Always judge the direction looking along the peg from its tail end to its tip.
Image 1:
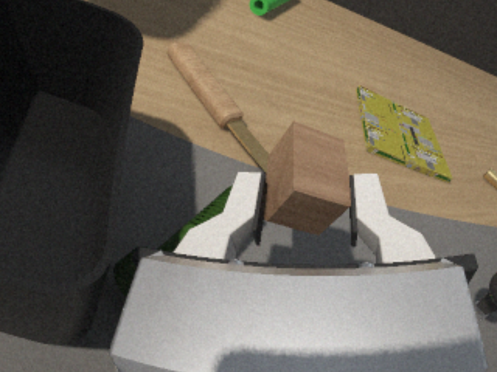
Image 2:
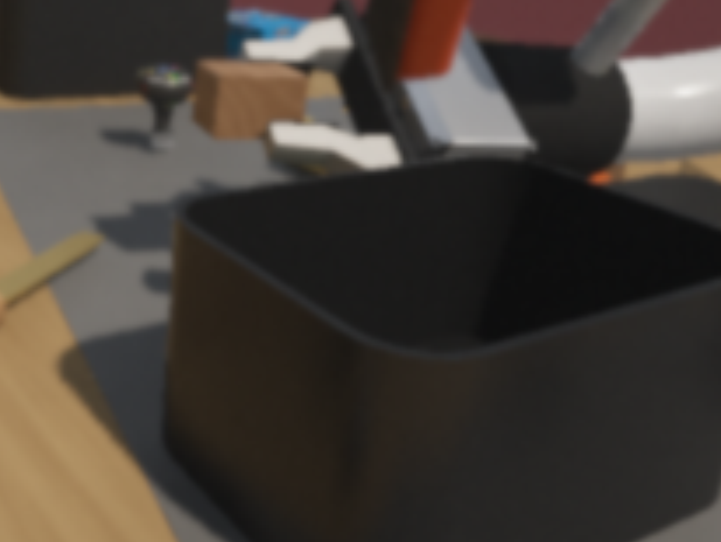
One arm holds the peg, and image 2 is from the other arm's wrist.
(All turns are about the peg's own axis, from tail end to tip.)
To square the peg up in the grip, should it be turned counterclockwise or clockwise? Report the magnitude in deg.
31 degrees counterclockwise

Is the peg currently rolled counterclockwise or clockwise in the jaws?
Clockwise
